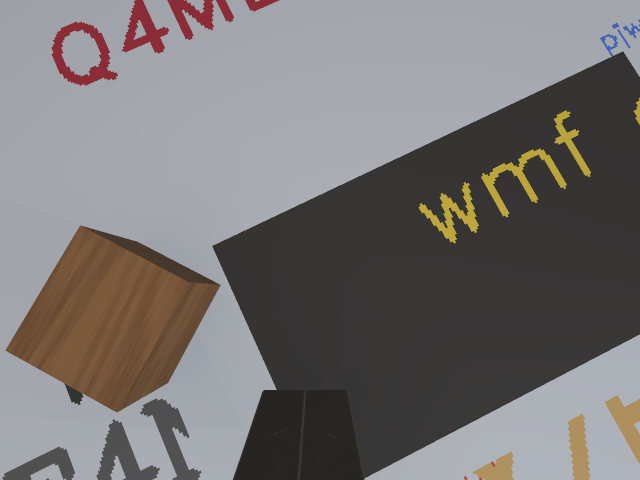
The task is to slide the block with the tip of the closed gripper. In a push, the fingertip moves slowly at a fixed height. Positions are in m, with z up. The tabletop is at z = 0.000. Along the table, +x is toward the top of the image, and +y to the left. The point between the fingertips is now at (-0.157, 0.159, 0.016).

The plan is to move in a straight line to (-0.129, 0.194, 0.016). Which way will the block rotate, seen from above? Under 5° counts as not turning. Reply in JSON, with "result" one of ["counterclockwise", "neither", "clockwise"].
{"result": "counterclockwise"}

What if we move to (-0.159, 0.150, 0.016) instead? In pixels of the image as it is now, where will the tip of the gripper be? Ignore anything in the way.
(342, 442)

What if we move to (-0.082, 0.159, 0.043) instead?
(301, 69)
